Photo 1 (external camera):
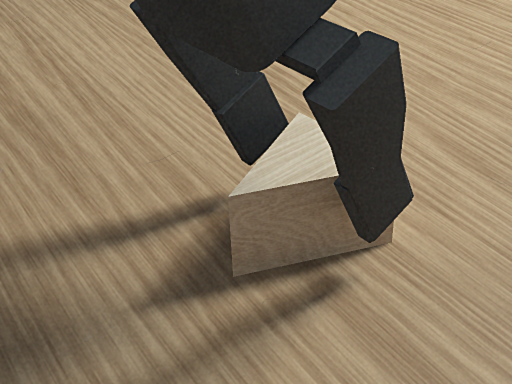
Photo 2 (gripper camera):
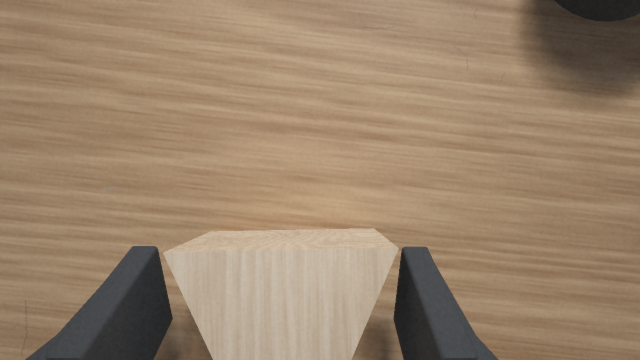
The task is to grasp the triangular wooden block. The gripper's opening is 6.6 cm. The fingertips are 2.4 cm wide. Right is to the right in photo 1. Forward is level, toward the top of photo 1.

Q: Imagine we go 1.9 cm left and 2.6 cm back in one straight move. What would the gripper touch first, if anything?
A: Nothing
